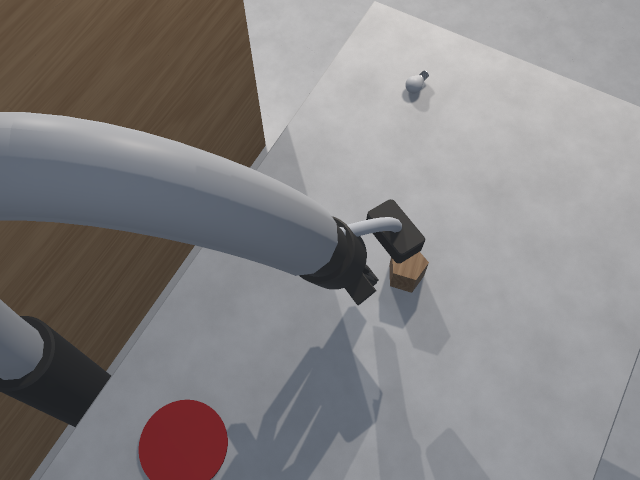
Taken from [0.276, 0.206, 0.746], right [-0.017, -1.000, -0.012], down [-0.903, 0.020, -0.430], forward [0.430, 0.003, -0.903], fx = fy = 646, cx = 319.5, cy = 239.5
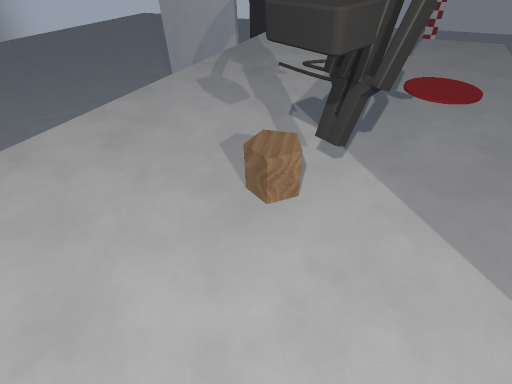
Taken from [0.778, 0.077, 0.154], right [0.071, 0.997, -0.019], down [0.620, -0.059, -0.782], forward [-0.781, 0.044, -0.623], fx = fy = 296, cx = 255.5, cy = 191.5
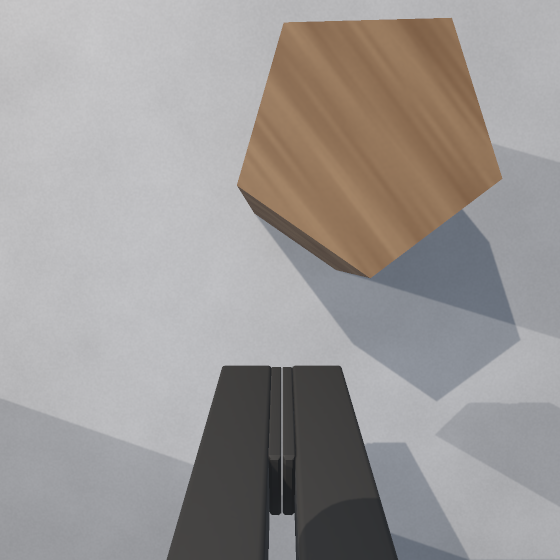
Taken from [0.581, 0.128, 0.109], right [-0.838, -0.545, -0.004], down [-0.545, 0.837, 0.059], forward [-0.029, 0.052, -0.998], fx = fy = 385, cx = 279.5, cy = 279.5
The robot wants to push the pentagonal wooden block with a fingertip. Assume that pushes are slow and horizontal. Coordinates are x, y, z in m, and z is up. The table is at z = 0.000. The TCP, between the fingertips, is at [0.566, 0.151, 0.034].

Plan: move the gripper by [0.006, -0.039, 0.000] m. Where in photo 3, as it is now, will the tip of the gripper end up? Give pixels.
[368, 209]

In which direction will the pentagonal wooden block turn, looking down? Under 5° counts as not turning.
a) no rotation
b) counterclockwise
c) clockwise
b

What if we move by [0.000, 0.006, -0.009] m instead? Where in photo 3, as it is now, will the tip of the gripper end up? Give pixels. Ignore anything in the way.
[268, 398]
